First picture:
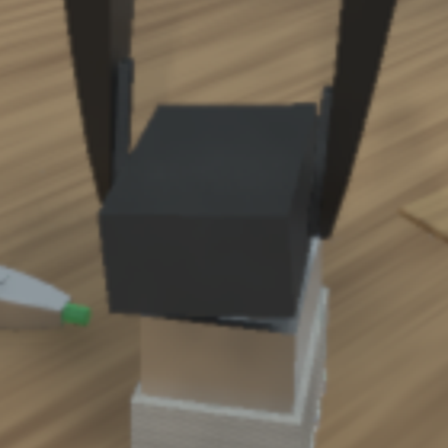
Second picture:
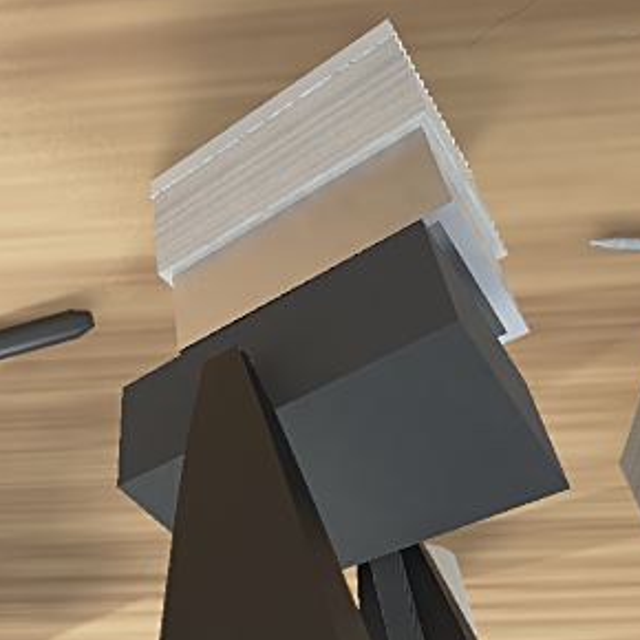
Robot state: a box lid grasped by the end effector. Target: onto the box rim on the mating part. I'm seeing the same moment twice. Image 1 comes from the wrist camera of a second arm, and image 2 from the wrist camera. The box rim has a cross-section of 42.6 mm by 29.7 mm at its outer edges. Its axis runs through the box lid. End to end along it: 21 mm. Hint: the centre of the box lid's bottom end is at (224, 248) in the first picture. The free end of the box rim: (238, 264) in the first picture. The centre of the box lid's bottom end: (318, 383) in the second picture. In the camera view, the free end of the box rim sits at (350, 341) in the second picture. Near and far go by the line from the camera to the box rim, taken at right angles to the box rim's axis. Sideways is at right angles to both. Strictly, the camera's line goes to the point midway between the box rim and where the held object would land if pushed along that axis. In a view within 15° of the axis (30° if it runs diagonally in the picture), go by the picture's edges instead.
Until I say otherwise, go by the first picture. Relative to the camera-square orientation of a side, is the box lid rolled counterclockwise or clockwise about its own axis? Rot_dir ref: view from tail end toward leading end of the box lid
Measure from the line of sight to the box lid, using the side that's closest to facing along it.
clockwise
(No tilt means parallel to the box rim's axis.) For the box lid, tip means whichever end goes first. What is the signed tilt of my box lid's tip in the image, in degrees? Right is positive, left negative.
5°
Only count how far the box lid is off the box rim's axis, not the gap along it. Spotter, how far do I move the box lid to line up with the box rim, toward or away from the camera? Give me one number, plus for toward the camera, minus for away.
-5.2 mm
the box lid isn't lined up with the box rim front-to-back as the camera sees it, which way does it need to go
back, away from the camera
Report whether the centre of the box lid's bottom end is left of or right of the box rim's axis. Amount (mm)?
2.8 mm left
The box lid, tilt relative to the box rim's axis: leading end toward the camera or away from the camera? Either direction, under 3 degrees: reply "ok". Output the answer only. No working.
ok
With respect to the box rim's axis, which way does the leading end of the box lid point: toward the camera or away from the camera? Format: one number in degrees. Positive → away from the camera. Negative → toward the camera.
-1
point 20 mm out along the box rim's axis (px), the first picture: (240, 176)
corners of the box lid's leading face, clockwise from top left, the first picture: (167, 190), (323, 191), (295, 319), (109, 314)
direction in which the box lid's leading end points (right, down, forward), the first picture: [0.07, 0.96, 0.28]
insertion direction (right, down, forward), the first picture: [-0.02, 0.95, 0.30]
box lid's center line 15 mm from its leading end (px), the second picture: (330, 457)
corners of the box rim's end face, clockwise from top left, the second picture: (178, 351), (453, 200), (529, 331), (275, 444)
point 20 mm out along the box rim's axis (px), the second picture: (377, 443)
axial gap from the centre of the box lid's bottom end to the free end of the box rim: 6.8 mm
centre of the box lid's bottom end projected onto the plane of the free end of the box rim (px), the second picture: (310, 351)
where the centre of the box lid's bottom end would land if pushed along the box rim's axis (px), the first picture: (224, 278)
